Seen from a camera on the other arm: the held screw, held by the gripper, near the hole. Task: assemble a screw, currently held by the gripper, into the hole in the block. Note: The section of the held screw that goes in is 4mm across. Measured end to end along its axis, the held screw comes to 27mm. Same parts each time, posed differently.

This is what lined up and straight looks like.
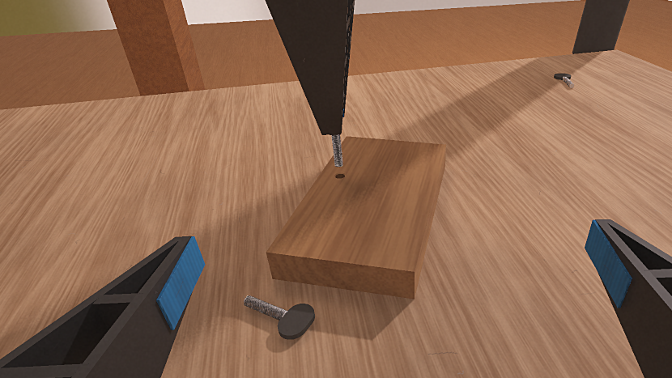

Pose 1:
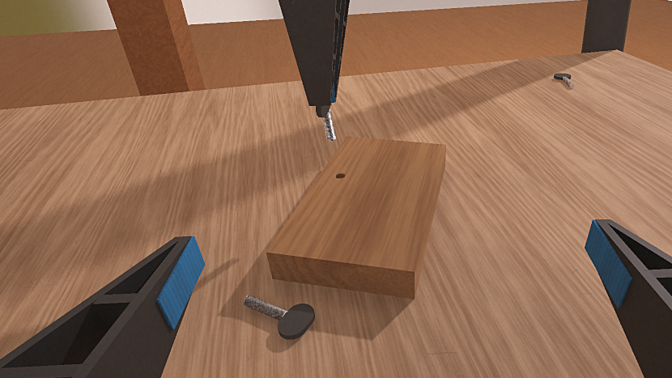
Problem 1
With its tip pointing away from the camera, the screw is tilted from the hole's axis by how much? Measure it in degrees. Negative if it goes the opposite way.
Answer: 20
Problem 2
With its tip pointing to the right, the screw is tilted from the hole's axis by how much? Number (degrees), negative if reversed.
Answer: 3
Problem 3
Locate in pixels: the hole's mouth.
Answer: (340, 175)

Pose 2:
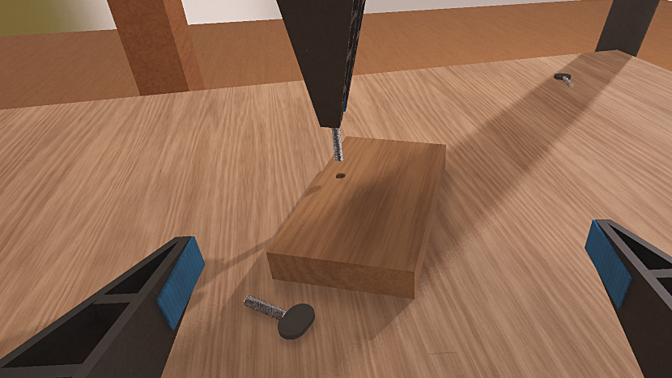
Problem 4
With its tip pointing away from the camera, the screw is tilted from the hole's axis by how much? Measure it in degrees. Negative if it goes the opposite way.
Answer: -3
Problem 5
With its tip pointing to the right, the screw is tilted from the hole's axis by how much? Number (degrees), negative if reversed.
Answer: 0
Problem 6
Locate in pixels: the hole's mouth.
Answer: (340, 175)

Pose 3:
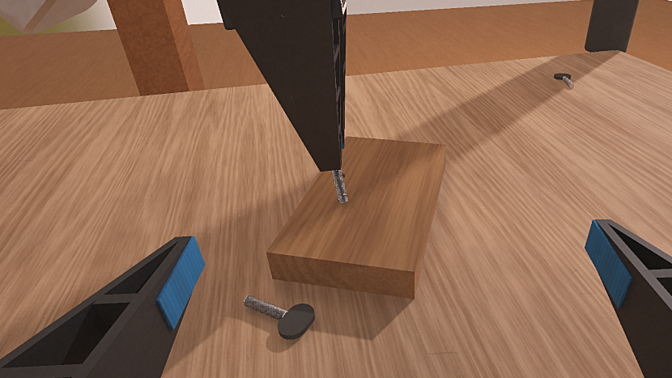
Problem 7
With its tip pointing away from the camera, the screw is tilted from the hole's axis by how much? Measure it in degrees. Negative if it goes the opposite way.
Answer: -4
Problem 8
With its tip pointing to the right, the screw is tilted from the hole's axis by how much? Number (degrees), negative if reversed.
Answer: 6
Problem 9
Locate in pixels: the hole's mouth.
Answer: (340, 175)

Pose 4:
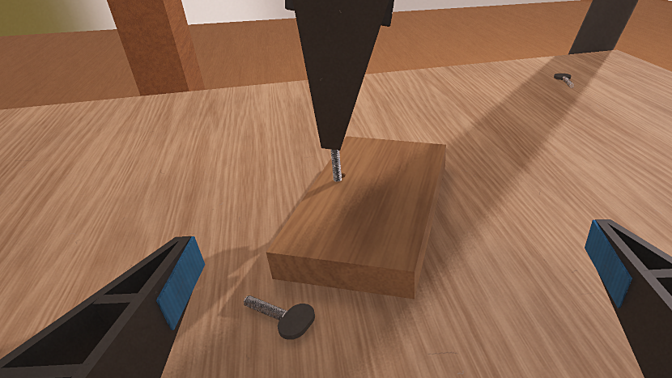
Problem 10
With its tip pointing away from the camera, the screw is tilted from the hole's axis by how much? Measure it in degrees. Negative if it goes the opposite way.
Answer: -7
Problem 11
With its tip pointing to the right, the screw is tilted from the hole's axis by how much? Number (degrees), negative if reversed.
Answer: -1
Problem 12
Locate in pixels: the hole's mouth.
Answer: (340, 175)

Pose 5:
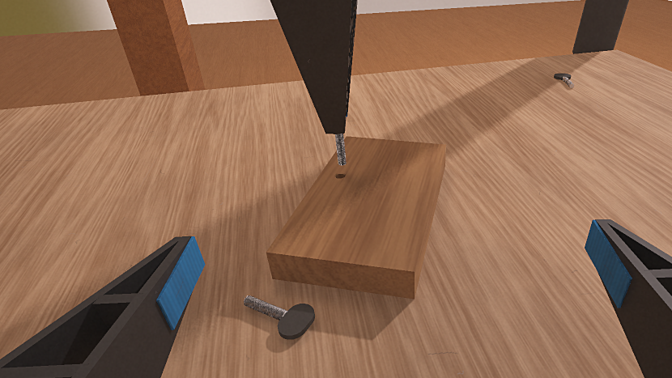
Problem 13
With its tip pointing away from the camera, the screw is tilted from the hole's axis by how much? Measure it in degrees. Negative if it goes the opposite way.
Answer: 0
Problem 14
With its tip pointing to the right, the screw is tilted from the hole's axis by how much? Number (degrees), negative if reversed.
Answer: 0
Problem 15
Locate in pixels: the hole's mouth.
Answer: (340, 175)

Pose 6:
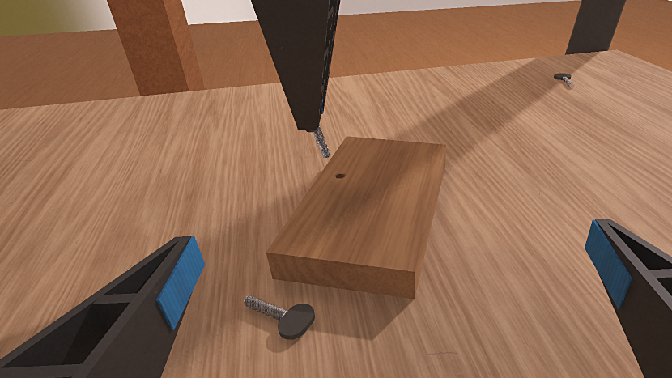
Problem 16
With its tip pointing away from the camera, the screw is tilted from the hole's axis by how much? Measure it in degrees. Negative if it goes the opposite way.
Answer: 10
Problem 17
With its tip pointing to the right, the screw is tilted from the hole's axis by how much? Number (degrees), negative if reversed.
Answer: 11
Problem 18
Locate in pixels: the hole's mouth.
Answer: (340, 175)

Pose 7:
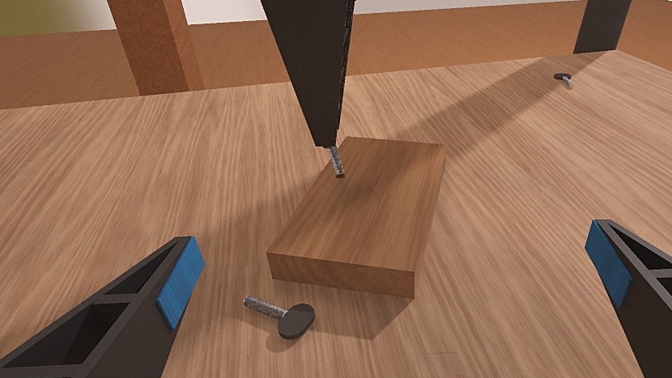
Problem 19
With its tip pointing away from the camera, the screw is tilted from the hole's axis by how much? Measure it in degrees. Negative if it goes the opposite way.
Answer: 8
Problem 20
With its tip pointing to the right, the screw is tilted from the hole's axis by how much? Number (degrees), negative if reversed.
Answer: 8
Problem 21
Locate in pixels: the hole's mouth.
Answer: (340, 175)
